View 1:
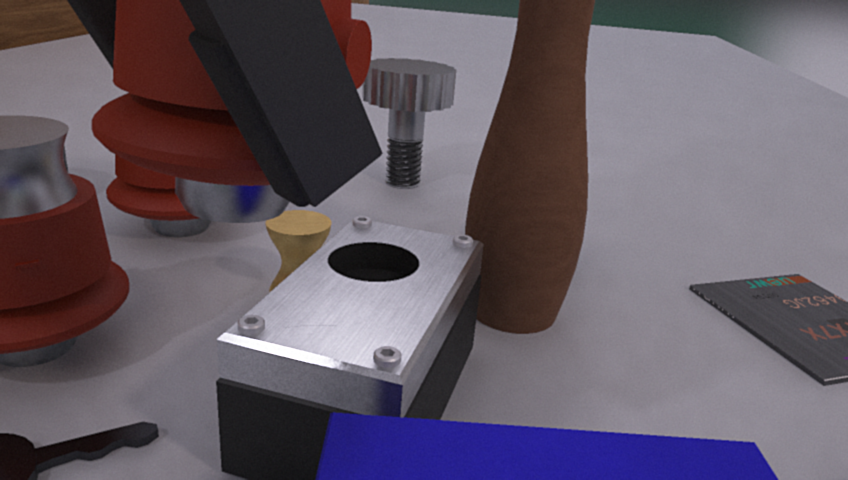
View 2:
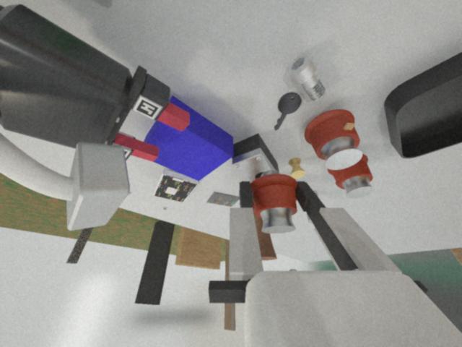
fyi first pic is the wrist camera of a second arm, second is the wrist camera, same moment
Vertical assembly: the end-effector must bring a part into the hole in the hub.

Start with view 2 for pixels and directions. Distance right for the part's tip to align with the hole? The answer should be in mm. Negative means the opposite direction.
-10

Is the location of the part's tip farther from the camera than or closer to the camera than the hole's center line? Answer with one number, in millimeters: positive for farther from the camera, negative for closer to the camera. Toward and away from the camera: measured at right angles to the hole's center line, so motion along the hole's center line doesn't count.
-40

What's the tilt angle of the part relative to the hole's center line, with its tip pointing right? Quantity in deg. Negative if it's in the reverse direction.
0.7

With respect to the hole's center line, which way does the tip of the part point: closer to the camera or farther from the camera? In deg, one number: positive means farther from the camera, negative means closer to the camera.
-3.8

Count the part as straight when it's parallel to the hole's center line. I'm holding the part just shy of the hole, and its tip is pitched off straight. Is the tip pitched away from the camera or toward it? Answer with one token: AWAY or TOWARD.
TOWARD
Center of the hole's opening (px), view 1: (373, 260)
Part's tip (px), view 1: (235, 205)
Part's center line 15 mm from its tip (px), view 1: (236, 141)
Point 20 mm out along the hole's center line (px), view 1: (377, 193)
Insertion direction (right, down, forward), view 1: [-0.07, 0.91, 0.40]
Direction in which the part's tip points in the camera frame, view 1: [-0.12, 0.93, 0.36]
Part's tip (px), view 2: (270, 174)
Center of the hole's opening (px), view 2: (263, 176)
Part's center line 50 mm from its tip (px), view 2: (276, 213)
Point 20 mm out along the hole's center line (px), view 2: (264, 188)
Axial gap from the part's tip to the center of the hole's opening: 24 mm
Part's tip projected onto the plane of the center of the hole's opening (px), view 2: (268, 159)
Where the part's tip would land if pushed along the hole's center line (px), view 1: (239, 299)

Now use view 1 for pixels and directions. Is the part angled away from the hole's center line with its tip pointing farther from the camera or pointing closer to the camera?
Closer

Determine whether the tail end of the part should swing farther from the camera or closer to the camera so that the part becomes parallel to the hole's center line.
Closer

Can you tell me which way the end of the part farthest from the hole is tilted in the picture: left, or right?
Right

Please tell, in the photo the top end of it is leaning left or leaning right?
right
